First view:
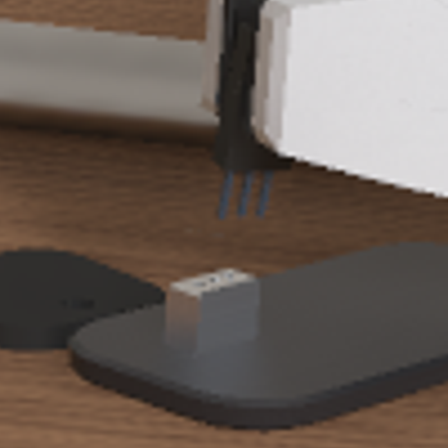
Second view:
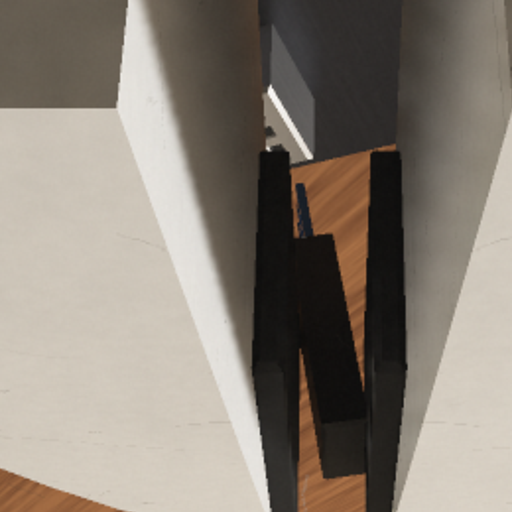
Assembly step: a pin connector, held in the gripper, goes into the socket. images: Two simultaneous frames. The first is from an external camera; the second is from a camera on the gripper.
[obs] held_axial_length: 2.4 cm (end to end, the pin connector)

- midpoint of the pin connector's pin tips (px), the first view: [240, 216]
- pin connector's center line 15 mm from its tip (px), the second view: [327, 351]

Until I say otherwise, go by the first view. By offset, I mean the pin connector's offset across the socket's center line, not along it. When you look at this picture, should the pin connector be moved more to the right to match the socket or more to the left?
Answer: left

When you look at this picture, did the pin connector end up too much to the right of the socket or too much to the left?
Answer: right
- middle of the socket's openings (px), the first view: [214, 280]
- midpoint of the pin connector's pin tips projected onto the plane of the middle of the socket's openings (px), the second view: [302, 126]
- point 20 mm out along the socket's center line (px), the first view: [227, 116]

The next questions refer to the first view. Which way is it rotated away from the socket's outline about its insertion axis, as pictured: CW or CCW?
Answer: CW

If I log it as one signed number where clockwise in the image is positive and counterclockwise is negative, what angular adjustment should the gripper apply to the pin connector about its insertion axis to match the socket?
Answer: -20.2°
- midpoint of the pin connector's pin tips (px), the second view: [300, 206]
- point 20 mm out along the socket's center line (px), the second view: [259, 324]
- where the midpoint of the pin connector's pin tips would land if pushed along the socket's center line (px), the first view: [234, 288]

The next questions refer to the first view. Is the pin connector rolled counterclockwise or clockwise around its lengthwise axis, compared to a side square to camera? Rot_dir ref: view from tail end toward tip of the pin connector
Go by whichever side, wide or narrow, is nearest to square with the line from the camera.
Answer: counterclockwise
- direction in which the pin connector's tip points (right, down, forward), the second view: [-0.16, -0.87, 0.48]
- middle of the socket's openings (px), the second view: [266, 133]

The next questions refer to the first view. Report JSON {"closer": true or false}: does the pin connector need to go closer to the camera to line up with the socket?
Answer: {"closer": false}

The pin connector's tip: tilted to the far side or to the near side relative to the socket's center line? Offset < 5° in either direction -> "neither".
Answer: far side

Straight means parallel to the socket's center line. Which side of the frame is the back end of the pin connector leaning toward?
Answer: Right

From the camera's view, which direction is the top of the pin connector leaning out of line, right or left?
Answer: Right

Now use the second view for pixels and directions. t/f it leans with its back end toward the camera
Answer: true

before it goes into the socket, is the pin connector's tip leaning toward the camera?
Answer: no
